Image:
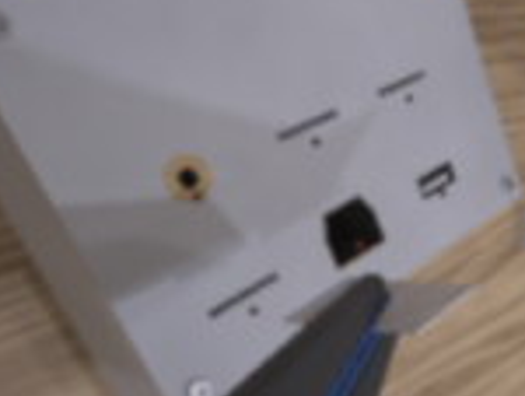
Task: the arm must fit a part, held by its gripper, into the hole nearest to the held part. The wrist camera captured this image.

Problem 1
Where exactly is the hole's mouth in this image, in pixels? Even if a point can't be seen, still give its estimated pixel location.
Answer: (245, 294)

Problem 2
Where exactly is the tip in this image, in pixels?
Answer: (317, 299)

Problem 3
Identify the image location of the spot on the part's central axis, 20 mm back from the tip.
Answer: (389, 304)

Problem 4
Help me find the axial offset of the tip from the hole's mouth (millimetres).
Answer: 22.4

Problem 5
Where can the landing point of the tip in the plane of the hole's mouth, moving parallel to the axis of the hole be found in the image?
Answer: (246, 293)

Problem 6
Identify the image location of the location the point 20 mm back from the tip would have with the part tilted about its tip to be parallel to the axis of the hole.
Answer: (389, 305)

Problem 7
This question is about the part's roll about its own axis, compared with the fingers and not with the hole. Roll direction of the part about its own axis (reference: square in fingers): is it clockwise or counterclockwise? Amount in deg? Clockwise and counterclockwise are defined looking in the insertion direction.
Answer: 0°

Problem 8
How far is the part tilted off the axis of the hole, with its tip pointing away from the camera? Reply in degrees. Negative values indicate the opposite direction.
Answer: 0

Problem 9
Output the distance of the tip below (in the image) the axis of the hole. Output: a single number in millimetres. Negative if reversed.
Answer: -0.1
